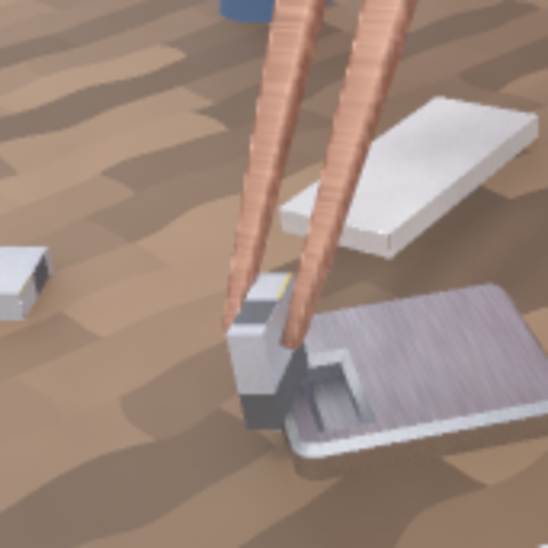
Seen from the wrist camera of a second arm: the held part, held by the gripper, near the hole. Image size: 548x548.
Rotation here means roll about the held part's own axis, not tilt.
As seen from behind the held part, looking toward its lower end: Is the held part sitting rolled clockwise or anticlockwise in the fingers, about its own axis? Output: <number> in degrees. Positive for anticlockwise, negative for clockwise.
17
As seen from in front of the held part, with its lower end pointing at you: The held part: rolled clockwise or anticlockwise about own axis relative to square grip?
Clockwise
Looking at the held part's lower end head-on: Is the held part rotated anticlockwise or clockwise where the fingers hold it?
Clockwise
